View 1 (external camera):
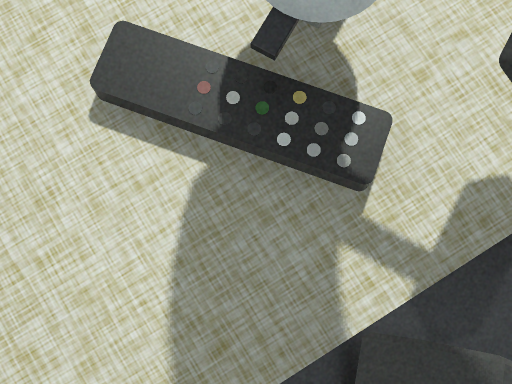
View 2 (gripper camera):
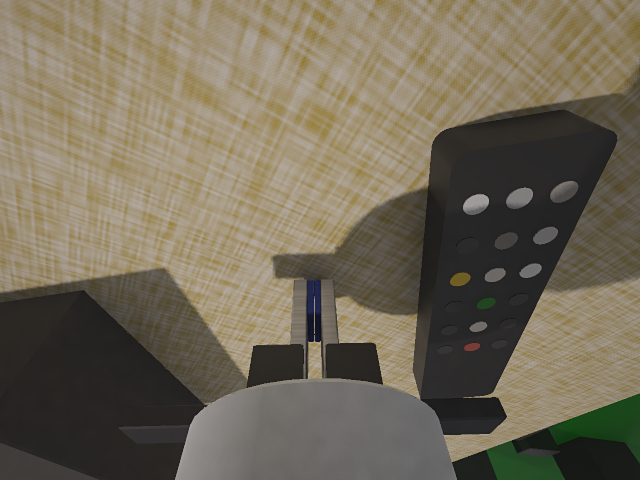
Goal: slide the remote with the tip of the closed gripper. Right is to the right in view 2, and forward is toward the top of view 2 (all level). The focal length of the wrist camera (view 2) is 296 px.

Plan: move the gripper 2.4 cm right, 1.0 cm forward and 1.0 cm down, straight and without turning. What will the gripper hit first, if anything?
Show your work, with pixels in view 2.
Path of the gripper's tip: (314, 294) to (369, 260)
Height above the table: 0.5 cm to -0.5 cm
After 1.3 cm, a finger hits the table at (346, 262).
Answer: The table
